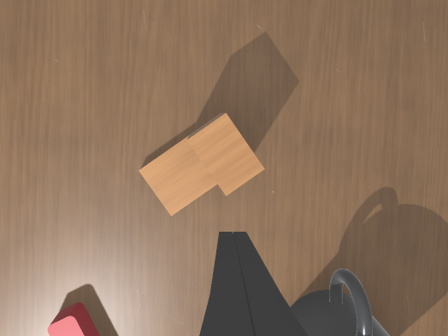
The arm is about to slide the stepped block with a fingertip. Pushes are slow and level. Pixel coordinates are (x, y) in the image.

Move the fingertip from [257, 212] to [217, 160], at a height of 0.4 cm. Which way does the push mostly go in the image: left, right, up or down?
up

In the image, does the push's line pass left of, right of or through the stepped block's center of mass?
Through it

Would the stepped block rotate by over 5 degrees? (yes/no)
no
